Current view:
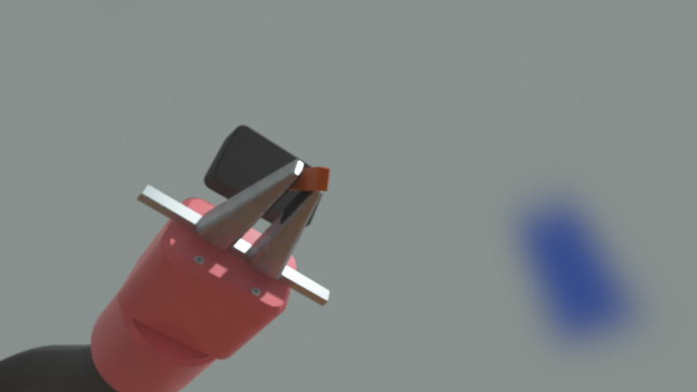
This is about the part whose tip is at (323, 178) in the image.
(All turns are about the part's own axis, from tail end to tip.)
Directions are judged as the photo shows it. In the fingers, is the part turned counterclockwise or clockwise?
Counterclockwise
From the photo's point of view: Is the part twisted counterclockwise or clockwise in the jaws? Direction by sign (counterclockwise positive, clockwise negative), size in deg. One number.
25
